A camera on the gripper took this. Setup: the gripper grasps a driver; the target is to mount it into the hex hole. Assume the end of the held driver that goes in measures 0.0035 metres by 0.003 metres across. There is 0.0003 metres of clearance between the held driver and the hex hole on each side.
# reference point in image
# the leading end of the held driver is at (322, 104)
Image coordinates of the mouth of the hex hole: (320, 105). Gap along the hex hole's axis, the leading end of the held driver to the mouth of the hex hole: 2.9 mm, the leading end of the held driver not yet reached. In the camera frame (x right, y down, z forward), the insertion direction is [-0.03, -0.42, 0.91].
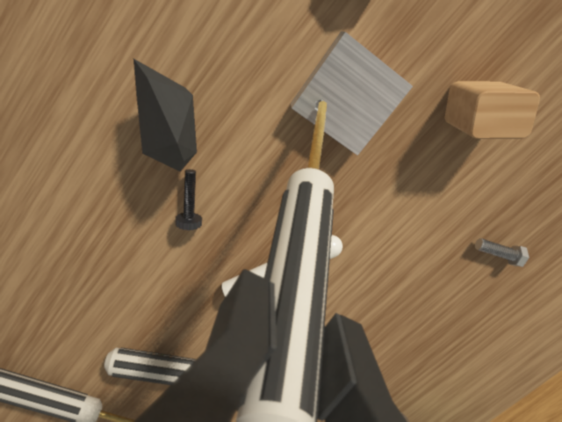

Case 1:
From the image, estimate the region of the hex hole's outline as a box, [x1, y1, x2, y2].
[315, 100, 325, 110]

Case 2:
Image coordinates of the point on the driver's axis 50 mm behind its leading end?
(311, 182)

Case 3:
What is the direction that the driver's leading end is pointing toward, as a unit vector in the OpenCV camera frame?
[0.14, -0.65, 0.74]

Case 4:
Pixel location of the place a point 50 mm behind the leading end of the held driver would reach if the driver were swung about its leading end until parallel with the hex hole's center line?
(344, 138)

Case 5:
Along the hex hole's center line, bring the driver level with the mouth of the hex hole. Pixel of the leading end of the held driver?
(321, 103)

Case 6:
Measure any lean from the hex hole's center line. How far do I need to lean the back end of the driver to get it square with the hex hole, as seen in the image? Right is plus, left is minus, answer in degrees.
10.0°

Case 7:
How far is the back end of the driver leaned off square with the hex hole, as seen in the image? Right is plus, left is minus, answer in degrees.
-10.0°

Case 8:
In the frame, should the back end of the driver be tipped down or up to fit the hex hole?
up

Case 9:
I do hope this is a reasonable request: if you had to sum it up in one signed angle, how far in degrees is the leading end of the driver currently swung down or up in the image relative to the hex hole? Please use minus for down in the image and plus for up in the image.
+16.6°

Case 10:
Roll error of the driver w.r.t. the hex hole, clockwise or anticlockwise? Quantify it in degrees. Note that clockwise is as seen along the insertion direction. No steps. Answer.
Anticlockwise, 4.6°

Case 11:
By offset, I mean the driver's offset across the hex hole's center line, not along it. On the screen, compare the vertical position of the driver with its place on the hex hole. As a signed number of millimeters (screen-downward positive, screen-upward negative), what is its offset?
-0.9 mm
